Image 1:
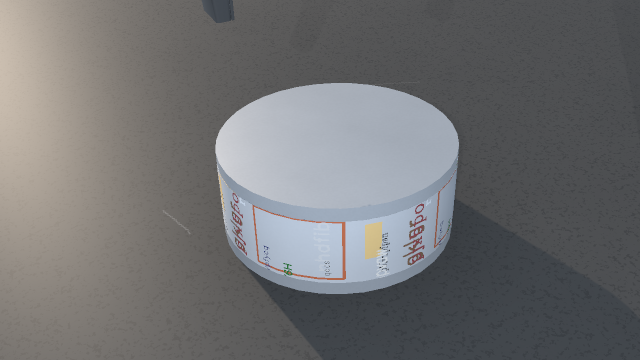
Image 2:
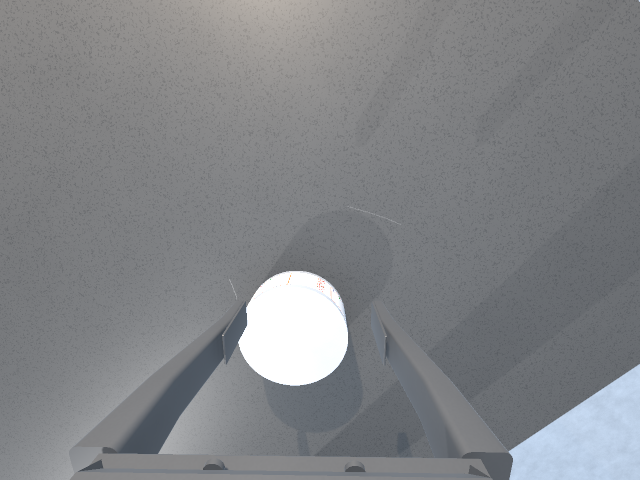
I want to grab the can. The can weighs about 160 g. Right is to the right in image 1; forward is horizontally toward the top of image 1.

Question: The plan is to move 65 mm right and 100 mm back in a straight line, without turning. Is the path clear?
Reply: Yes
